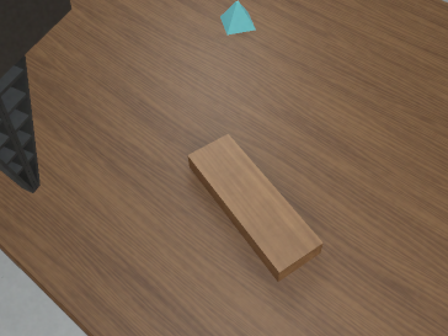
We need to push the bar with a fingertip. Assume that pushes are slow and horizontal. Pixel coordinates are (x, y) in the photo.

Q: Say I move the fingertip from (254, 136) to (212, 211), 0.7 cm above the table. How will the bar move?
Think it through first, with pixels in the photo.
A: In the photo, it goes mostly down.
The center of mass is at (251, 202).
The push's line passes left of the center of mass.
Pushing down, left of the center of mass, turns it counterclockwise.
Answer: It slides, and turns counterclockwise by about 45° (seen from above).
